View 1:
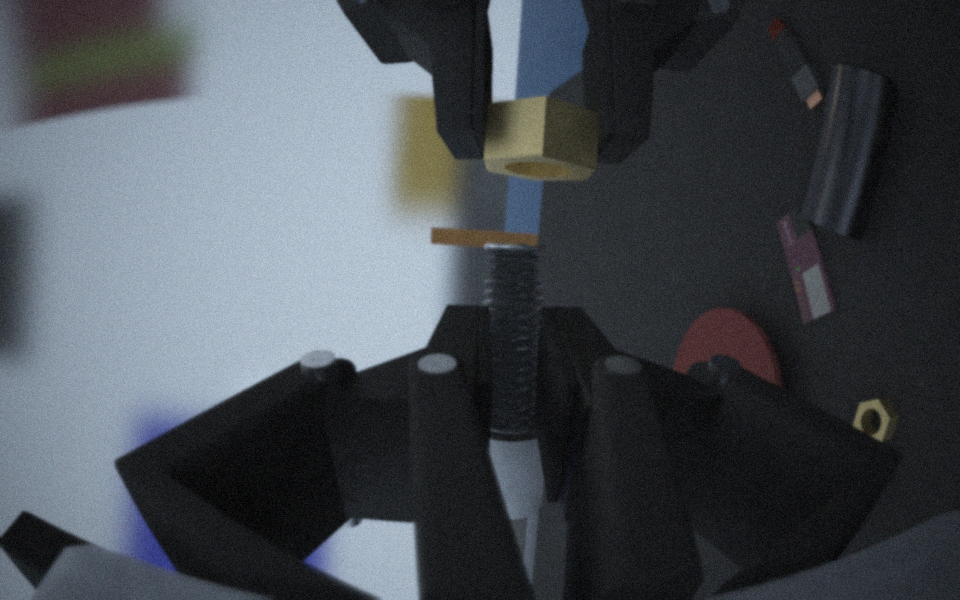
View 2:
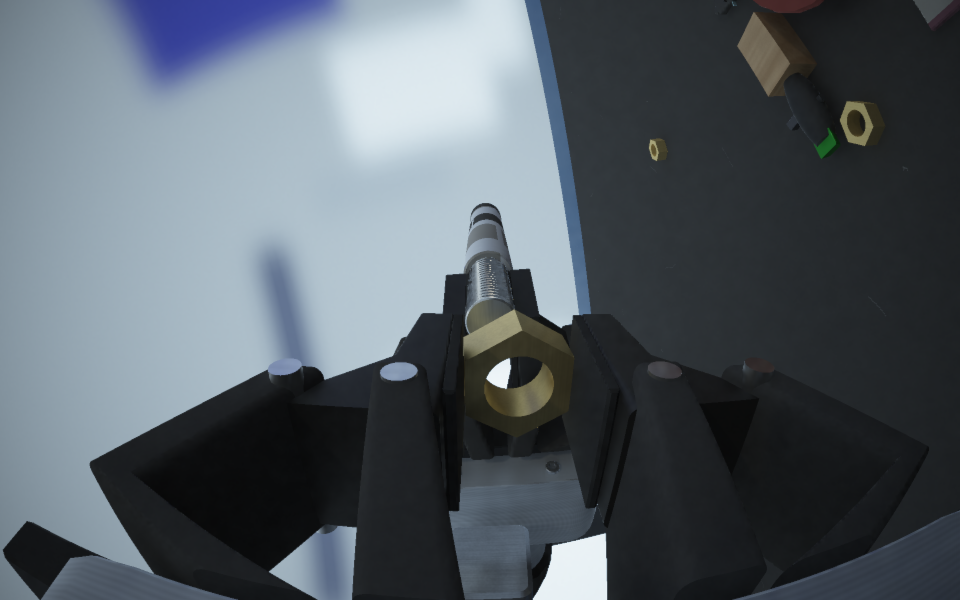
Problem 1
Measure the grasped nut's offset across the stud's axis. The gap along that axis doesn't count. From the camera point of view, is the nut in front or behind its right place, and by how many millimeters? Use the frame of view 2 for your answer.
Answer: Behind, 2.9 mm
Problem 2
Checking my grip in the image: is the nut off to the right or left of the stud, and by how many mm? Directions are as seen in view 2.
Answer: Right, 3.7 mm
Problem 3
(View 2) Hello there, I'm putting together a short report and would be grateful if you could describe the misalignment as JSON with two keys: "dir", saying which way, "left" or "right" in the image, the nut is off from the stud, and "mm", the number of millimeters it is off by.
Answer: {"dir": "right", "mm": 3.7}
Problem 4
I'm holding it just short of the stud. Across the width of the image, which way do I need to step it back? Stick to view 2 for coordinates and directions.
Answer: To the left.
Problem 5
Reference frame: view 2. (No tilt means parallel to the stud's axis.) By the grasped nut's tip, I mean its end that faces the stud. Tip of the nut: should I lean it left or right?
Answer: Right.
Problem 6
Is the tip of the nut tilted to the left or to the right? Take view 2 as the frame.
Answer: The tip is tilted to the left.
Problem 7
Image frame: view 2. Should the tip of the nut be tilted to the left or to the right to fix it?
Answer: The tip should be tilted to the right.
